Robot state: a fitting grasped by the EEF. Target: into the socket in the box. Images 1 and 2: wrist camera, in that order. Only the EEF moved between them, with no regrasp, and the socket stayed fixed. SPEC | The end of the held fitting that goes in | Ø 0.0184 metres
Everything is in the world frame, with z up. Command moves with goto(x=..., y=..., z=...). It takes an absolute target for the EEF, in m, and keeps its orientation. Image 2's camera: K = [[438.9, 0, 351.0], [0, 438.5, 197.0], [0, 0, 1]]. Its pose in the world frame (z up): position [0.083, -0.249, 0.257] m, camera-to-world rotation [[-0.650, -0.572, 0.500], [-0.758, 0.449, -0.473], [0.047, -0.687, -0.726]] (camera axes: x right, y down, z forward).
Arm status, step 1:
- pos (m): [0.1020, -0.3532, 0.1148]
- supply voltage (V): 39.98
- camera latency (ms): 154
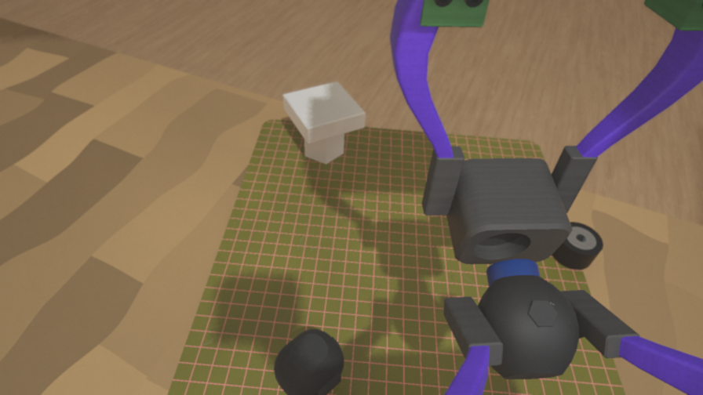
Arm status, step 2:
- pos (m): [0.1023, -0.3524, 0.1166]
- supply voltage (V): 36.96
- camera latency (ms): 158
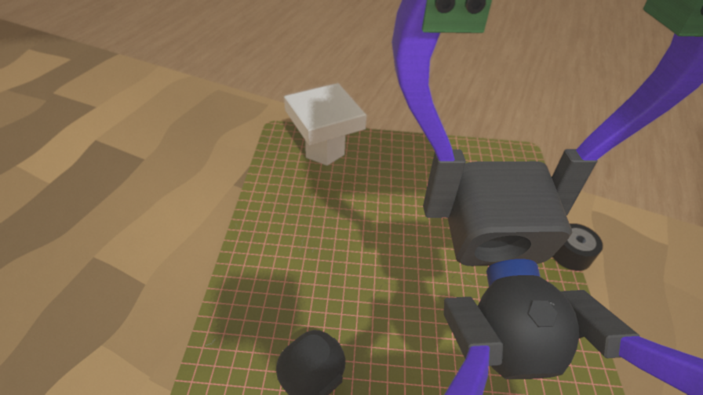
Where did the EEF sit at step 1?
[0.1020, -0.3532, 0.1148]

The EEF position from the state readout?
[0.1023, -0.3524, 0.1166]

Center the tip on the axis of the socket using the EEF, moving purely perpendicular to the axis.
goto(x=0.1034, y=-0.3508, z=0.1175)
